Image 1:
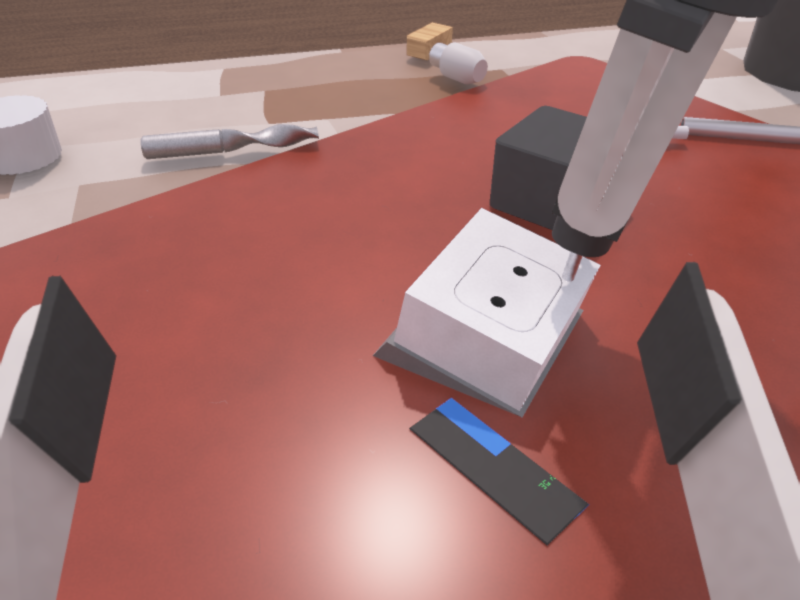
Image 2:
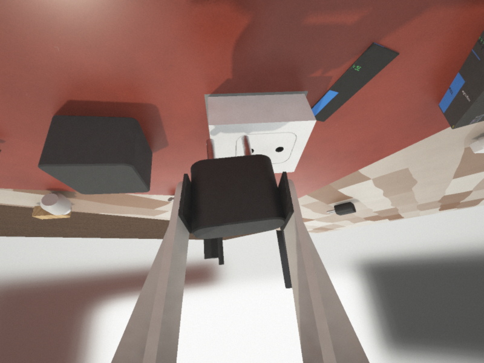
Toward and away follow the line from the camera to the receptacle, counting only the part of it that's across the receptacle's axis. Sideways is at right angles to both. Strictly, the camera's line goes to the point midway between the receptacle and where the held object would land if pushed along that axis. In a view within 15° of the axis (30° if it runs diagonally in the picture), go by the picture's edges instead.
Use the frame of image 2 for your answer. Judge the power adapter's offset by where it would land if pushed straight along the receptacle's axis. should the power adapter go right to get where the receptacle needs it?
yes

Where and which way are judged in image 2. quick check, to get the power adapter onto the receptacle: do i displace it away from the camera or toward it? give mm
away from the camera, 19 mm

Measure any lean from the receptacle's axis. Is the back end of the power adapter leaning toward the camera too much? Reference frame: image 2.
No
